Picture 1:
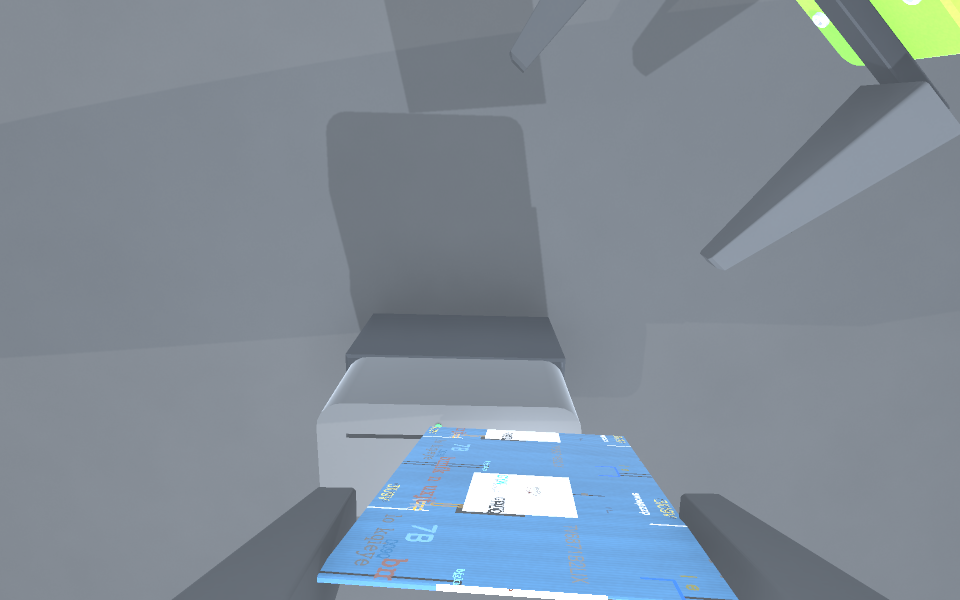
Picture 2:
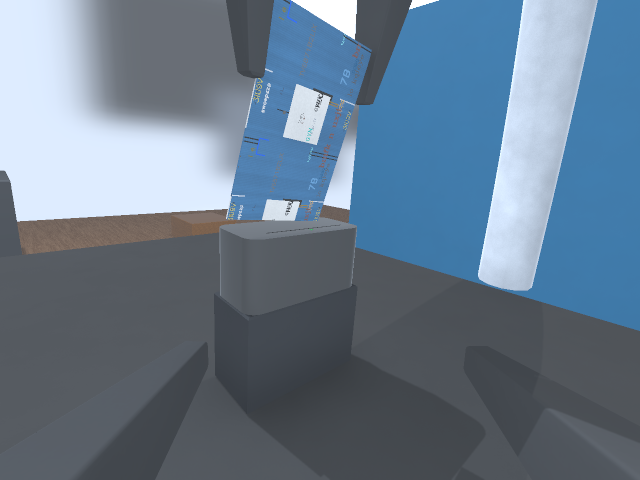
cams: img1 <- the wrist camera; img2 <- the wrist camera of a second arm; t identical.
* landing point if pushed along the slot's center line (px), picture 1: (523, 420)
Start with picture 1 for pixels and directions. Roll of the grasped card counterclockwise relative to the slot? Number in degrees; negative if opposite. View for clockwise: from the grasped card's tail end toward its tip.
0
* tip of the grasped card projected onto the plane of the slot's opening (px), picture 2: (276, 235)
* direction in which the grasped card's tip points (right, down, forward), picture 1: [0.07, -0.02, 1.00]
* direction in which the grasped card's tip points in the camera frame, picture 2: [-0.29, 0.89, 0.35]
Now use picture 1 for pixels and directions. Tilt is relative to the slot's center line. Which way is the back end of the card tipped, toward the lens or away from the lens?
Toward the lens
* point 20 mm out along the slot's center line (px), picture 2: (309, 193)
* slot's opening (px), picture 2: (307, 228)
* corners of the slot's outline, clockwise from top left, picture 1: (349, 433), (527, 437), (526, 441), (349, 437)
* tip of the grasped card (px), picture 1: (525, 432)
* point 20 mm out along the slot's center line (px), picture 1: (432, 474)
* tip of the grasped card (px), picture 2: (277, 220)
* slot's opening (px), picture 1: (438, 437)
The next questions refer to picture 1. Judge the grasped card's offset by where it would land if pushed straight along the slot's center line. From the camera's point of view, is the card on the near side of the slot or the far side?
The near side.
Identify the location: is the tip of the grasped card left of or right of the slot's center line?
right
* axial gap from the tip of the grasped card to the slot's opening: 8 mm
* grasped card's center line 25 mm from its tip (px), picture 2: (290, 171)
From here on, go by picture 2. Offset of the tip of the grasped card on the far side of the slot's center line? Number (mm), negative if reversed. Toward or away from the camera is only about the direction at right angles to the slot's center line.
-20
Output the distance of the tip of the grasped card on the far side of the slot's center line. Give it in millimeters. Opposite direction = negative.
-20
